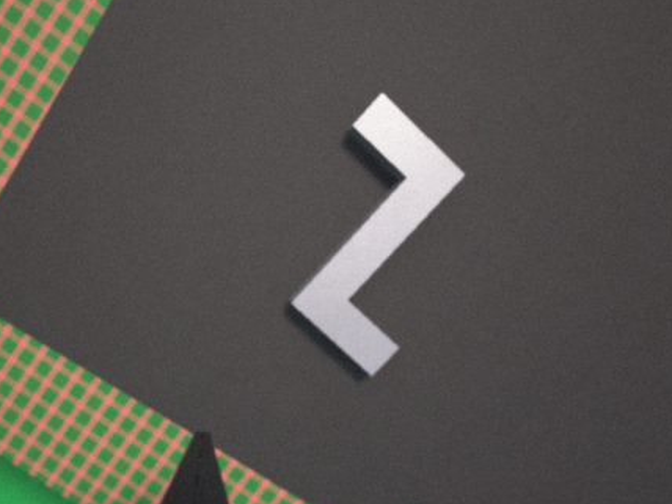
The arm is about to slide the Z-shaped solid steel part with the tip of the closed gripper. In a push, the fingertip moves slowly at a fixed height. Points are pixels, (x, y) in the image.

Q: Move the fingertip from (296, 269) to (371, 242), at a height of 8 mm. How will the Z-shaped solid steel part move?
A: It slides, and turns counterclockwise by about 15° (seen from above).
